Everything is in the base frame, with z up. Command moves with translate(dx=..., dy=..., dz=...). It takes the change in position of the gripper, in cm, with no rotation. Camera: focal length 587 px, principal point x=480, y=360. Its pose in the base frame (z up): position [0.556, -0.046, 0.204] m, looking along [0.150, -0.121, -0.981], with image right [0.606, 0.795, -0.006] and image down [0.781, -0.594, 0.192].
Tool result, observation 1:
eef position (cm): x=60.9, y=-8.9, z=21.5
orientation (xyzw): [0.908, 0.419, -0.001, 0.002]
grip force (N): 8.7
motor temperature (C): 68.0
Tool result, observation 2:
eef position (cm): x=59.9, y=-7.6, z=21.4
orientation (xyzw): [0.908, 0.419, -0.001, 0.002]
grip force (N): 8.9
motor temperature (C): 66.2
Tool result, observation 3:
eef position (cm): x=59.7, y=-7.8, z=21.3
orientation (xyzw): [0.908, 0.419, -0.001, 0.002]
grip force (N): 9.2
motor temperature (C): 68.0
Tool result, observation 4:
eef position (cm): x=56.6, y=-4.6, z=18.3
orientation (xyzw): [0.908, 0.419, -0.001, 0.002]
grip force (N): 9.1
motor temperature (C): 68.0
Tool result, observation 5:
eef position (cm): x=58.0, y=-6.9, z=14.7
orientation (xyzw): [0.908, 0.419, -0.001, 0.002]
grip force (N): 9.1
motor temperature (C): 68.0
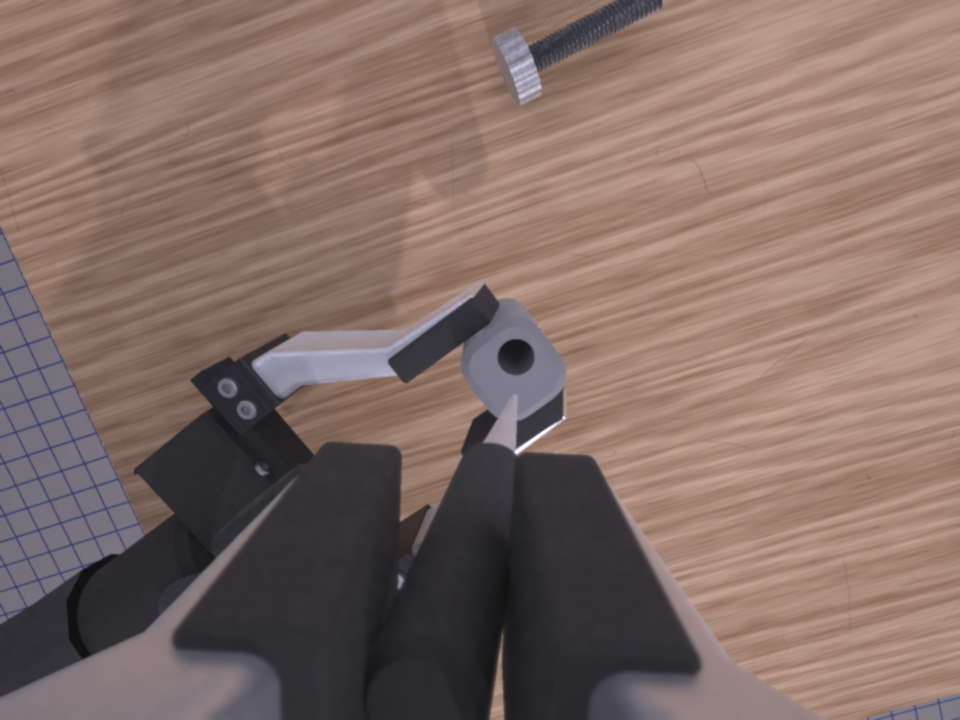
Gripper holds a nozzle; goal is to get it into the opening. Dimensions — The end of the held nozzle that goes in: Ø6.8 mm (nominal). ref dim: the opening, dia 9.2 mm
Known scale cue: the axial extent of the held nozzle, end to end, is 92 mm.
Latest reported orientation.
[0.908, 0.419, -0.001, 0.002]
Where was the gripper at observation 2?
x=59.9, y=-7.6, z=21.4
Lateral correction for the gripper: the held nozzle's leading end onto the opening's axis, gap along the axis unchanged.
translate(dx=-0.4, dy=0.5, dz=0.0)
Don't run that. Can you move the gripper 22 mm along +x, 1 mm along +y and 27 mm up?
translate(dx=2.2, dy=0.1, dz=2.7)
